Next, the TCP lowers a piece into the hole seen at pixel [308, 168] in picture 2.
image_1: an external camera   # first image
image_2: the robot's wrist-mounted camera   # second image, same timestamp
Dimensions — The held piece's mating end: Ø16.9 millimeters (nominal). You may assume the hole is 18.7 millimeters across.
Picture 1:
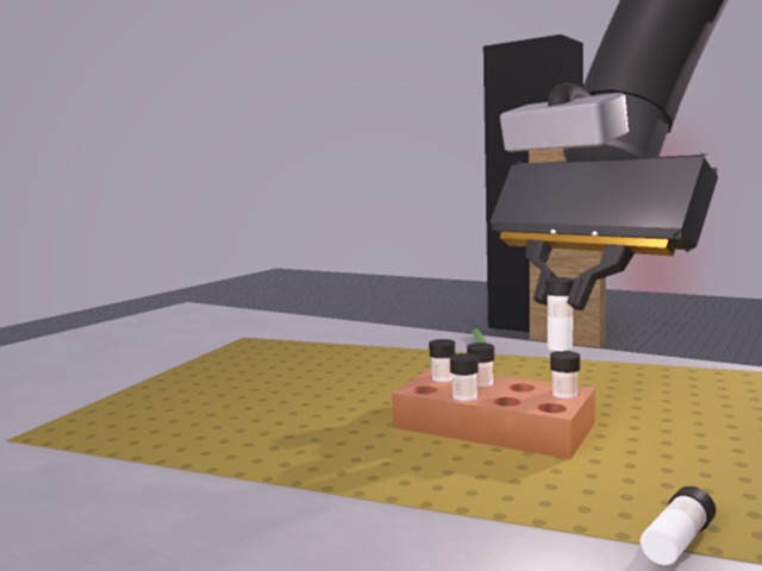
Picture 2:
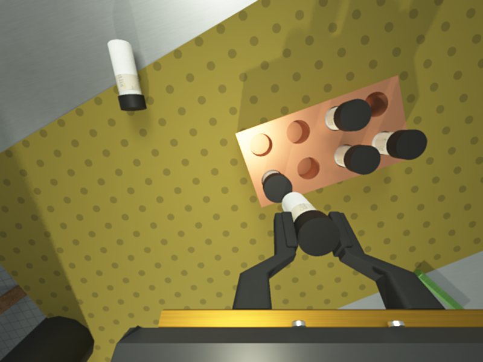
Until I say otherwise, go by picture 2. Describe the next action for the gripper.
Shift the piece 0.0181 m right and 0.0205 m up in the image. Then push it straight in.
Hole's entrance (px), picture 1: [521, 387]
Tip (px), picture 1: [559, 348]
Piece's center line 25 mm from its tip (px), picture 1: [560, 314]
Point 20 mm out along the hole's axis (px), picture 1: [521, 361]
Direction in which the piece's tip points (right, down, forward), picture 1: [0.05, 0.98, 0.17]
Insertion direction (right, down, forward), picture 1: [0.05, 0.98, 0.17]
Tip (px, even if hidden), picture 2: [293, 203]
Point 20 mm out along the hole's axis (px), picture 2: [317, 172]
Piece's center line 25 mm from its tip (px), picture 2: [303, 216]
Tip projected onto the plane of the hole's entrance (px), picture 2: [285, 192]
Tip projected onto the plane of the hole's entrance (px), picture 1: [559, 386]
